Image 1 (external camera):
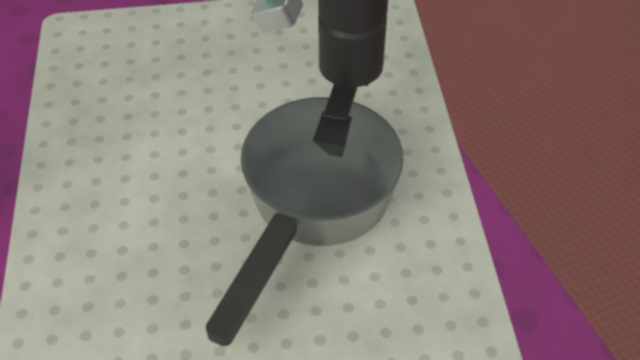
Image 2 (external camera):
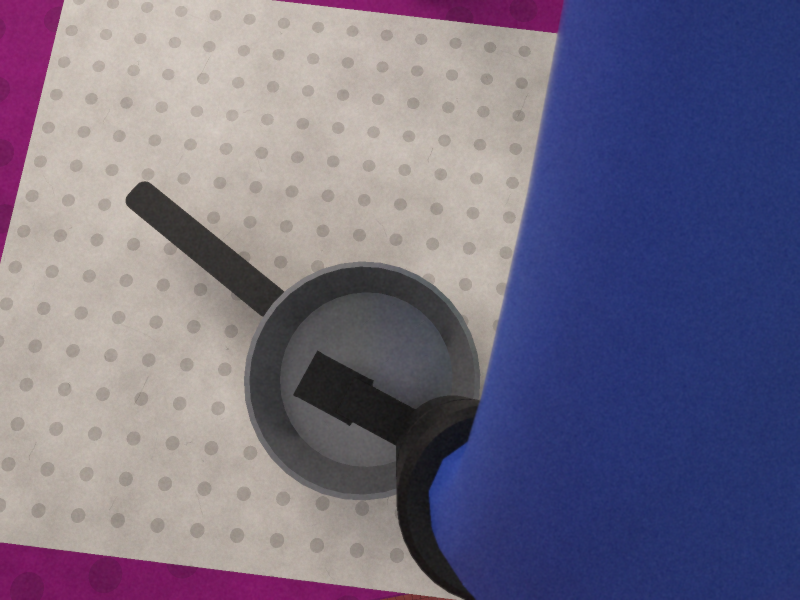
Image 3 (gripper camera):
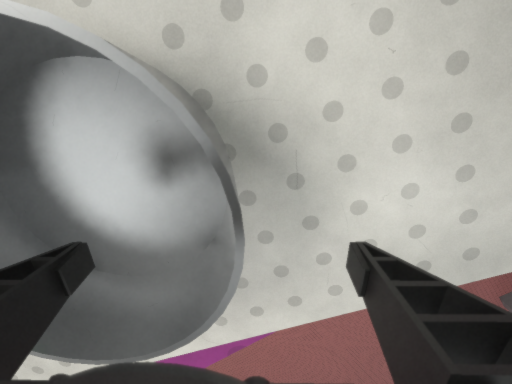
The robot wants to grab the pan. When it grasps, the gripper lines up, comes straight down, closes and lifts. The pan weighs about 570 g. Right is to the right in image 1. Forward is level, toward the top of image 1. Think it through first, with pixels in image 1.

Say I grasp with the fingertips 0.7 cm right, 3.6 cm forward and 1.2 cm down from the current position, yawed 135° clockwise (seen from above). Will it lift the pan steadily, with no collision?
Open fingertips: (327, 64) and (383, 127)
Their height above the table: 3.4 cm
Way in: a finger hits the pan at (381, 117).
Answer: No.
